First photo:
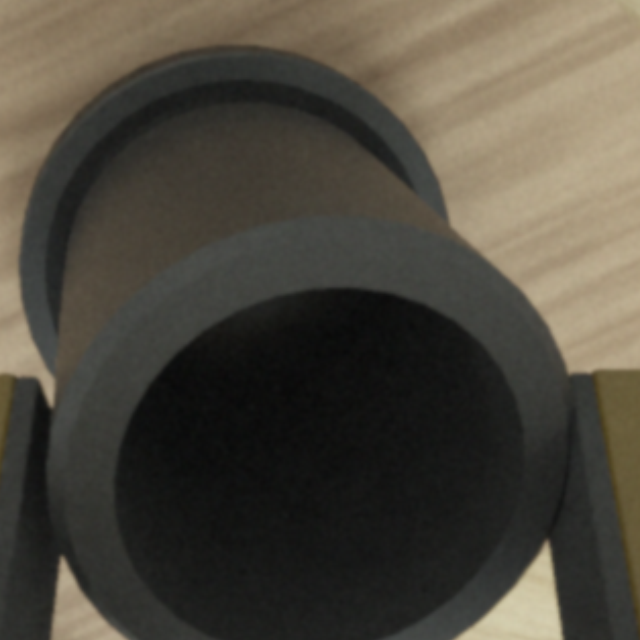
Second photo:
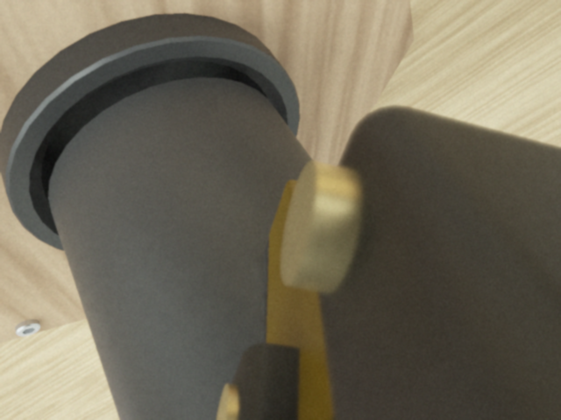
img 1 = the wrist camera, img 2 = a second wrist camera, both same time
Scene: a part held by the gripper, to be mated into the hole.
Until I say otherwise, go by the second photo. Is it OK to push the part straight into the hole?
Yes. It's lined up and straight, so guide it straight in.
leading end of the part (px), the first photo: (245, 282)
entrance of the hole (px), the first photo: (243, 278)
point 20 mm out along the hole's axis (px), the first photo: (269, 344)
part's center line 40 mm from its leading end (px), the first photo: (309, 445)
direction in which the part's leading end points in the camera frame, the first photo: [-0.18, -0.40, 0.90]
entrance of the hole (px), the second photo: (174, 169)
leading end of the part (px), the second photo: (177, 176)
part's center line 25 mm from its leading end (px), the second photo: (243, 302)
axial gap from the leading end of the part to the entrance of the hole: 2 mm
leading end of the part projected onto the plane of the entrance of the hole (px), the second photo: (174, 169)
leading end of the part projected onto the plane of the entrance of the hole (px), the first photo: (243, 278)
